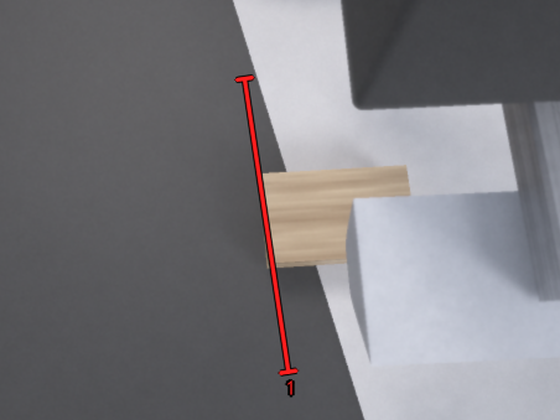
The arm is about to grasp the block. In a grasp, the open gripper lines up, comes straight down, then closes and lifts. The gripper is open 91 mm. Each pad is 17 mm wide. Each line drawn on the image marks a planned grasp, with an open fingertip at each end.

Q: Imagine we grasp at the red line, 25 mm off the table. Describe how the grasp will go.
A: The fingers miss it, and close on air.
